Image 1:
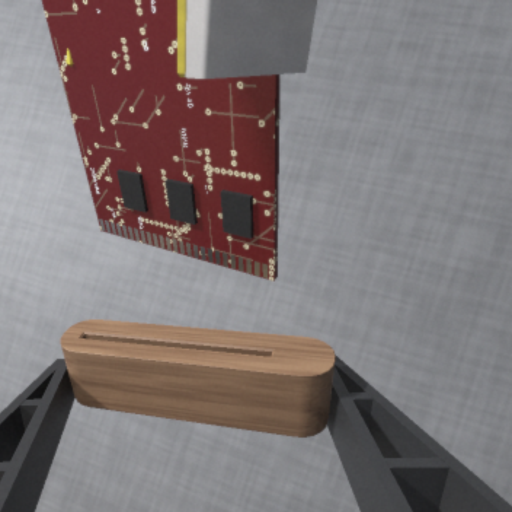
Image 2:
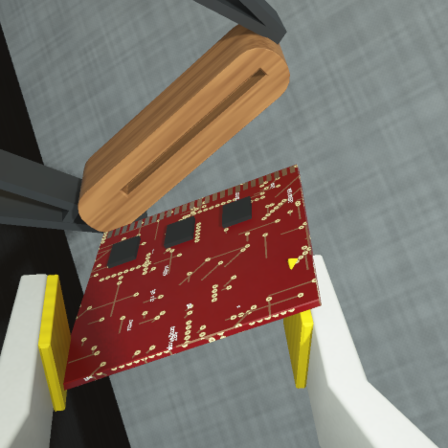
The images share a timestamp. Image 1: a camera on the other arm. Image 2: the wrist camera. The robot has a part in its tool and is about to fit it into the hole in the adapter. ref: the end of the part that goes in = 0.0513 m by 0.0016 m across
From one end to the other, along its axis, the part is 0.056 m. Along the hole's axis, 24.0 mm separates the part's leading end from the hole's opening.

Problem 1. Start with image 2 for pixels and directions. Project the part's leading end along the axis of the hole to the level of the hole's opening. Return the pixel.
[195, 152]
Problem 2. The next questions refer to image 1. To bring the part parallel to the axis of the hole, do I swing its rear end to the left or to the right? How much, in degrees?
3° right
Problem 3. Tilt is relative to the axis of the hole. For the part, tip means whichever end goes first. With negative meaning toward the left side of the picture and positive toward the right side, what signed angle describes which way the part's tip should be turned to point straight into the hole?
-3°
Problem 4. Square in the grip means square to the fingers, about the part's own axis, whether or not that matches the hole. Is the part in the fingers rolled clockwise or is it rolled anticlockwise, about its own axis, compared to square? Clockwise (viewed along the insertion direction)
Anticlockwise
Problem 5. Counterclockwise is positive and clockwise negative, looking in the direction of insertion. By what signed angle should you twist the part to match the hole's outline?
+21°
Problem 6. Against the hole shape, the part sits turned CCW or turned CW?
CW
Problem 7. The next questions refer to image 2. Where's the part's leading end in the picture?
[200, 201]
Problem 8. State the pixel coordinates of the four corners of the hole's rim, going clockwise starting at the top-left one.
[121, 191], [260, 69], [266, 75], [127, 195]
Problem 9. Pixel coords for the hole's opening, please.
[191, 135]
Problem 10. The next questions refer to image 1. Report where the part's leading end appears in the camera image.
[179, 252]
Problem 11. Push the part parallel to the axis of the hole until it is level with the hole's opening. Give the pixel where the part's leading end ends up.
[187, 334]
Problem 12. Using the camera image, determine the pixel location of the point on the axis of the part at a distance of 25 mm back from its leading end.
[165, 149]
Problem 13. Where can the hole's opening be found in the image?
[171, 343]
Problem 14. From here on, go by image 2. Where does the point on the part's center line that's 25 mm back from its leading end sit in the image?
[194, 255]
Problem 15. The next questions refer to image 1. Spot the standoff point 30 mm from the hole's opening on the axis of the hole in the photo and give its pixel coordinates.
[159, 236]
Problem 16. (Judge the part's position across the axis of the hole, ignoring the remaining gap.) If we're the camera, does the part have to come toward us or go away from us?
toward us
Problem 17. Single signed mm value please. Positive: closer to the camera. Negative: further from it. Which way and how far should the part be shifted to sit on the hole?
3.5
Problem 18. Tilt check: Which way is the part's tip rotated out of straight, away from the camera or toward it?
The tip is rotated 7° away from the camera.
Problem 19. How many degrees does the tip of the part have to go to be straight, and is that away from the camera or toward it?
7°, toward the camera
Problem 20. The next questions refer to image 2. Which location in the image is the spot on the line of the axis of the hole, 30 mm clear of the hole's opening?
[196, 196]
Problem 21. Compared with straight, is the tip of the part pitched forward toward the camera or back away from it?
The tip is pitched back away from the camera.
